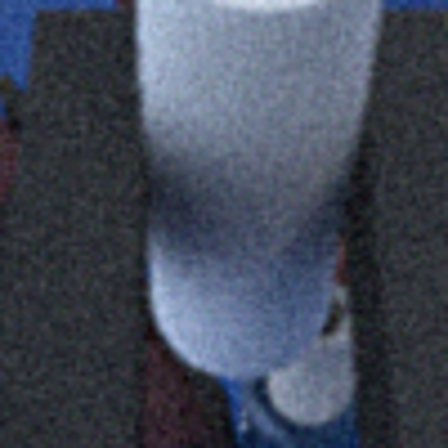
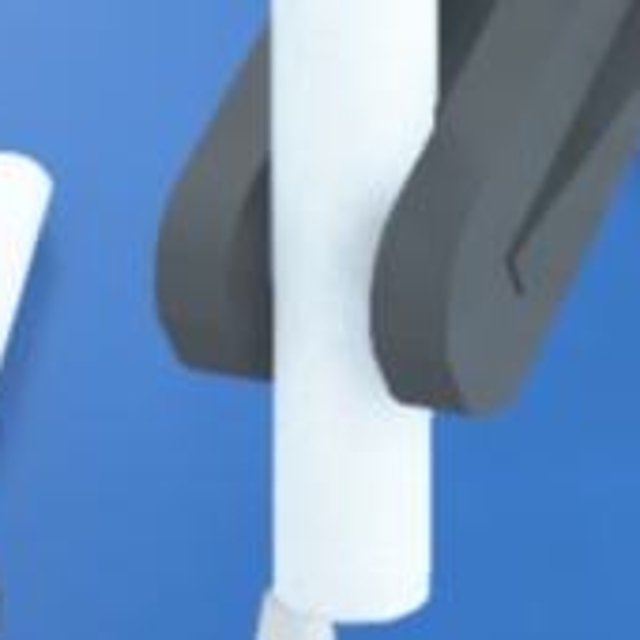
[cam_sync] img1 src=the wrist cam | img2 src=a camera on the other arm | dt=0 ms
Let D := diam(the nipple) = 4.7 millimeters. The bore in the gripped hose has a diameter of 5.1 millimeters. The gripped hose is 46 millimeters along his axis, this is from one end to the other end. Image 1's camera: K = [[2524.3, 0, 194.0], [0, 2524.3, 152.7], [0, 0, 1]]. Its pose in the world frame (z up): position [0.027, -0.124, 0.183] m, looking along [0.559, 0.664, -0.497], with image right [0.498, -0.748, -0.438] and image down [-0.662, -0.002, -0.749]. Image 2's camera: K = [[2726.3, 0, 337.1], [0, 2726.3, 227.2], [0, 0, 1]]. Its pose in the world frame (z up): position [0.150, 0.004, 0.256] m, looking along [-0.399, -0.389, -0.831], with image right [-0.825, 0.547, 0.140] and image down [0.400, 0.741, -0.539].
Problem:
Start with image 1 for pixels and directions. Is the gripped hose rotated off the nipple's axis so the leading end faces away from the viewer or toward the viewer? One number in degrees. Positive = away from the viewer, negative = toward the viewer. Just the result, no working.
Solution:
0.0

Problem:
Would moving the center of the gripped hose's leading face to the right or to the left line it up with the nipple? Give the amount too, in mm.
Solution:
4 mm right

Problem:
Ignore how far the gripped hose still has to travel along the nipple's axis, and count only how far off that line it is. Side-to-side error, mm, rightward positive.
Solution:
-4 mm

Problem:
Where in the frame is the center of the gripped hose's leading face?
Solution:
[241, 294]

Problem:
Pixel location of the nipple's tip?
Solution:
[321, 314]

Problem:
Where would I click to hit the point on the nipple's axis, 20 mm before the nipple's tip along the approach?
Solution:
[343, 180]

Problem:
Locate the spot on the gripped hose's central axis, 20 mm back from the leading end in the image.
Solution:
[249, 156]

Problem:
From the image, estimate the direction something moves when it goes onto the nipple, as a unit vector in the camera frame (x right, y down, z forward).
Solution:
[0.00, 0.35, 0.94]

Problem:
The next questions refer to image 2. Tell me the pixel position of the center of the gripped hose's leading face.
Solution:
[351, 595]

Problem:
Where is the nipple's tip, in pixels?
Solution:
[295, 595]

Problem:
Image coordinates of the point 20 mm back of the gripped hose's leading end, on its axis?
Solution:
[352, 263]

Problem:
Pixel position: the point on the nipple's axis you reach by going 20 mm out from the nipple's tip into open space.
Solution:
[295, 269]

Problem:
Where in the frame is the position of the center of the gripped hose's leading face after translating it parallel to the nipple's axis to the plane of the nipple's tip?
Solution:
[351, 612]

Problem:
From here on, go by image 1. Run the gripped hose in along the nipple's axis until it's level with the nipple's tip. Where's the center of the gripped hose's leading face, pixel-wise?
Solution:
[241, 300]

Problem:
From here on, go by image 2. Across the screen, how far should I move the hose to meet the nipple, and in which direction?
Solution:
3 mm to the left
